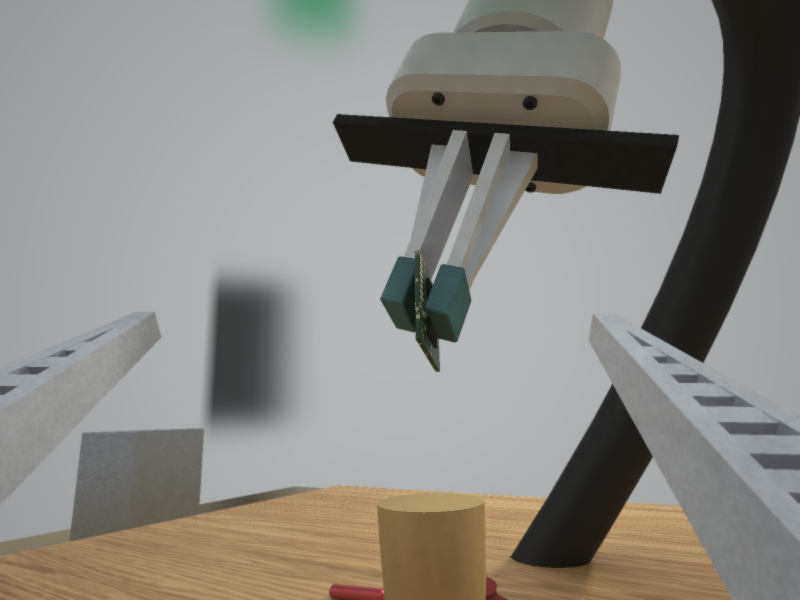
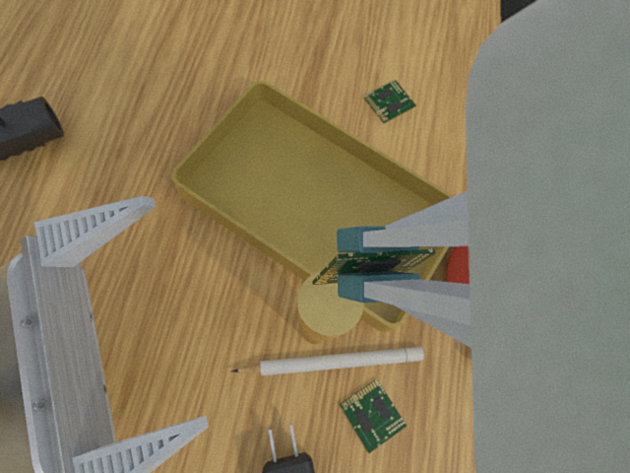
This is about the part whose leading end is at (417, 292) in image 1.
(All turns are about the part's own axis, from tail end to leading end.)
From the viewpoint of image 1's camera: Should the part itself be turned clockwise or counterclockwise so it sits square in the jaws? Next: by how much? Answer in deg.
20° clockwise
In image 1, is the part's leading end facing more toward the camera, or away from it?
toward
